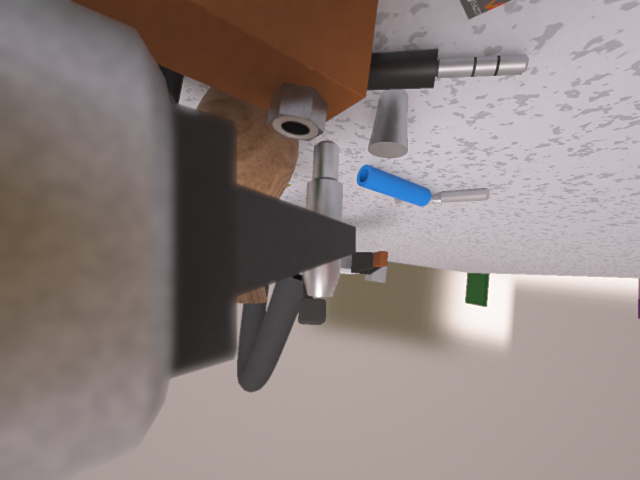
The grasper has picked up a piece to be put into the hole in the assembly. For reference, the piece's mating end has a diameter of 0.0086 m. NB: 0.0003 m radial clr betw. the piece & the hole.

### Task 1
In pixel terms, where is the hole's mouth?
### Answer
(295, 128)
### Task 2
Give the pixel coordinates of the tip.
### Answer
(326, 144)
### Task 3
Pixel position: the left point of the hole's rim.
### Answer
(280, 125)
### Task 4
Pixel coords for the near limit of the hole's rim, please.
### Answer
(295, 121)
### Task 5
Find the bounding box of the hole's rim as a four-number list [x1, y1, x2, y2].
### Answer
[280, 120, 310, 135]
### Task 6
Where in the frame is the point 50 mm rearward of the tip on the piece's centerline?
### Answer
(320, 295)
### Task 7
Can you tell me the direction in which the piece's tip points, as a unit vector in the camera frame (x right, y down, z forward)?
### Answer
[0.04, -0.99, 0.12]
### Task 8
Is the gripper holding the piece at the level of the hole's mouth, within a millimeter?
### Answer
yes
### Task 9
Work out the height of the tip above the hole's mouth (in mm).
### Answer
0.4 mm
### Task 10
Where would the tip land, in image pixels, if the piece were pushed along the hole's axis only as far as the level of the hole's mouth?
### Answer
(326, 143)
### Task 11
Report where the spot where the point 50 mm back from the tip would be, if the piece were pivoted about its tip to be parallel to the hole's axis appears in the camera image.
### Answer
(305, 294)
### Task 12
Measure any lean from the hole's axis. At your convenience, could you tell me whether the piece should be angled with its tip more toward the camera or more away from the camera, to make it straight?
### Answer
Toward
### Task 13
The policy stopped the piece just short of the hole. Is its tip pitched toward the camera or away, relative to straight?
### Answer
Its tip is pitched away from the camera.
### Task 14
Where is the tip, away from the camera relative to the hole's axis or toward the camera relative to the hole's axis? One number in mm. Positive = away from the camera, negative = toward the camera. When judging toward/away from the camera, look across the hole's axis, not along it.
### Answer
6.9
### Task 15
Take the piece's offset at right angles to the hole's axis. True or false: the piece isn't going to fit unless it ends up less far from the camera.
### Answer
True
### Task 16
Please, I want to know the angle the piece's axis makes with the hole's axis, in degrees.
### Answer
5°
